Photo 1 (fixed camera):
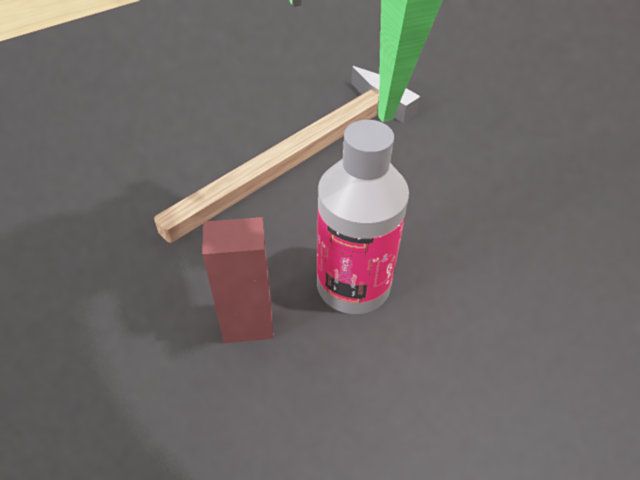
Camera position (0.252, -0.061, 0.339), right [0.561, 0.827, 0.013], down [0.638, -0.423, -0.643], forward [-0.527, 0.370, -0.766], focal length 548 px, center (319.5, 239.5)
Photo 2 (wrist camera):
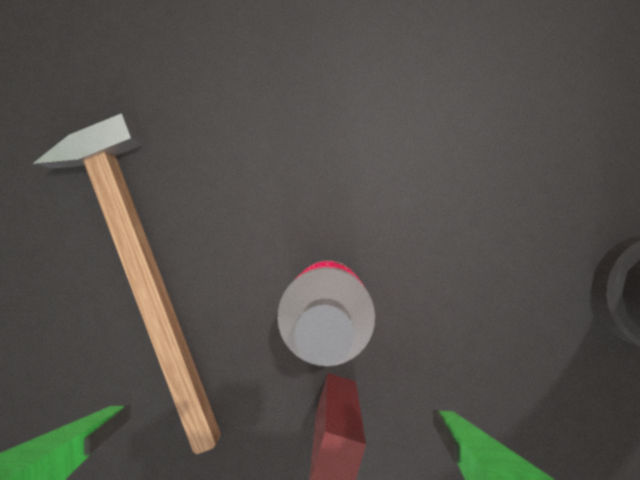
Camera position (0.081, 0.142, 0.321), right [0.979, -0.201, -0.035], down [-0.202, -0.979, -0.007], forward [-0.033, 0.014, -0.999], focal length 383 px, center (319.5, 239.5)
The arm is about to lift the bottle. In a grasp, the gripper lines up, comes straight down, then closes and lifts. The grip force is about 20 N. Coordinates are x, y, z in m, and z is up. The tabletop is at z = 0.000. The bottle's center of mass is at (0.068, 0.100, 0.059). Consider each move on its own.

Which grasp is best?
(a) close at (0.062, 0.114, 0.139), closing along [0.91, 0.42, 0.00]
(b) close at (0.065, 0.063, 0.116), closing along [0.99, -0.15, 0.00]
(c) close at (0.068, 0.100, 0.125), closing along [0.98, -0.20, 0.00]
(c)

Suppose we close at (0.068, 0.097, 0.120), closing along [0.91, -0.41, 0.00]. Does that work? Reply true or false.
true

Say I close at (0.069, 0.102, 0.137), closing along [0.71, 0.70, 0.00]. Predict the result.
It's held firmly, and lifts cleanly.

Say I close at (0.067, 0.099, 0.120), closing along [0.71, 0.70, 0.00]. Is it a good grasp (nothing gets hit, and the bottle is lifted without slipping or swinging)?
Yes

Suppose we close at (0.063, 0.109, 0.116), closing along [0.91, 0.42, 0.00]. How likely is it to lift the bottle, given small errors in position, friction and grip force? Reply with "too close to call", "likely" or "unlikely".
unlikely

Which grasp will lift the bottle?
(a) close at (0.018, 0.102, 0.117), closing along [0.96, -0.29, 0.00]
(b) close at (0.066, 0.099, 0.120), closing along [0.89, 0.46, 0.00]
(b)
